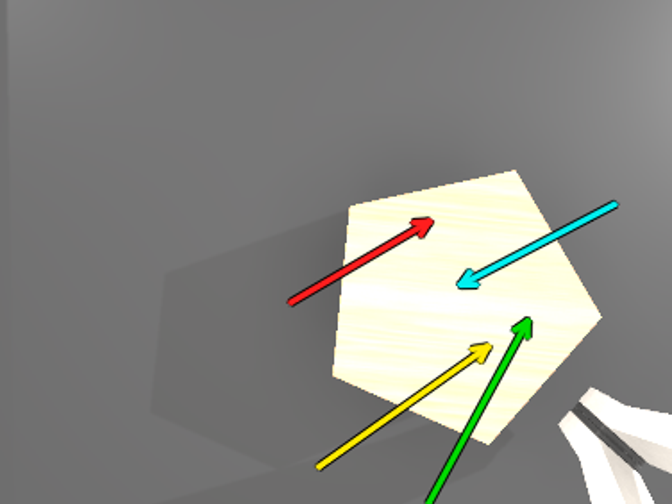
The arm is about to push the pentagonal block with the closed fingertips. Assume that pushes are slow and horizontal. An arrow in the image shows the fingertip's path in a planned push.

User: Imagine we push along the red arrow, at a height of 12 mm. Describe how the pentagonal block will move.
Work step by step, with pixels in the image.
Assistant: The push goes from (290, 302) to (429, 221).
In the image, it goes mostly right.
The center of mass is at (447, 292). Projected to the push's height, it's at (443, 288).
The push's line passes above the center of mass.
Pushing right, above the center of mass, turns it clockwise.
Answer: It slides, and turns clockwise by about 35° (seen from above).
